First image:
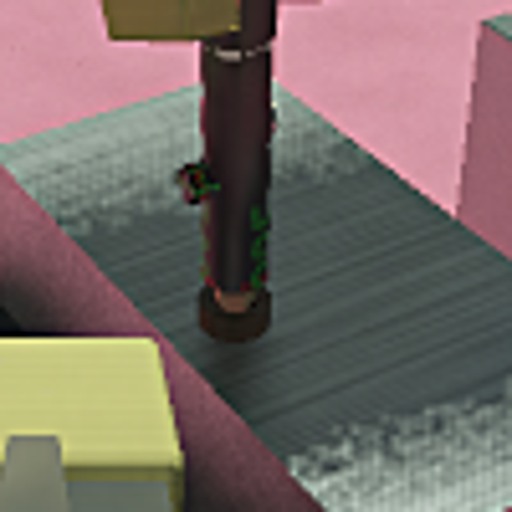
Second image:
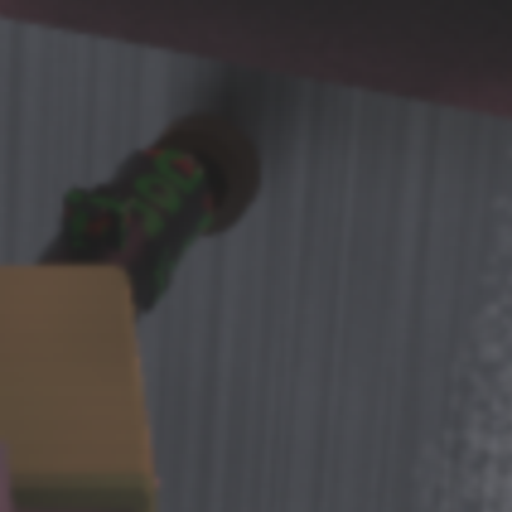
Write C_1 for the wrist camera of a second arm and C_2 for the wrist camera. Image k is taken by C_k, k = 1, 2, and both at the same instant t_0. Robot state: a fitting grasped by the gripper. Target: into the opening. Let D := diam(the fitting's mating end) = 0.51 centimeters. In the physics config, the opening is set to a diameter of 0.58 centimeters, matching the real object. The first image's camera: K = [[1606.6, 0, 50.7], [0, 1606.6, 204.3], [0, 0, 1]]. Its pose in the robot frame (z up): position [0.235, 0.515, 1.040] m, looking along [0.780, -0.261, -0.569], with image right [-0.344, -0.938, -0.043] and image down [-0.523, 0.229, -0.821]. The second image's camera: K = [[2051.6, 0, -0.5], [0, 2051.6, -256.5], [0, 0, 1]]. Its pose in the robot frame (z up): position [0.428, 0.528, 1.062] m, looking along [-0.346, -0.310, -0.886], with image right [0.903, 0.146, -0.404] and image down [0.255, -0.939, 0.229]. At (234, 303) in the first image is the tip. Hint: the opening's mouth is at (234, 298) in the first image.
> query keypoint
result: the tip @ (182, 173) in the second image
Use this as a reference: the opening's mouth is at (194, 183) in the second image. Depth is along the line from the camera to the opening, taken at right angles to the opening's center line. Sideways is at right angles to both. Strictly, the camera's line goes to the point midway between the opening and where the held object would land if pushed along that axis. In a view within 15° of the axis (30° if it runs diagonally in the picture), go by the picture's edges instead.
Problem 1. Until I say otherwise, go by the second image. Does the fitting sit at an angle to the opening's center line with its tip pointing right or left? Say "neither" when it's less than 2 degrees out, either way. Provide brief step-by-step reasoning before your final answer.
Tip at (182, 173)
10 mm back along its center line: (143, 220)
If it were straight, that would be at (143, 222)
The difference has a component of 1.6 px left
At about 12.11 px/mm, that's 1.6 / 12.11 = 0.1 mm
Its rear end leans asin(0.1 / 10) = 1° that way, so its tip points right
=> neither
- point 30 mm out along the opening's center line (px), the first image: (240, 111)
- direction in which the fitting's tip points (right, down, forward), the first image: [0.06, 0.81, 0.58]
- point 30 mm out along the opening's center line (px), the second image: (67, 349)
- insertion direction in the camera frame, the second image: [0.40, -0.23, 0.89]
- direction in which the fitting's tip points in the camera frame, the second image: [0.40, -0.21, 0.89]
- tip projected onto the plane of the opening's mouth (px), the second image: (182, 172)
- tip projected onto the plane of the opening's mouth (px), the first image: (234, 304)
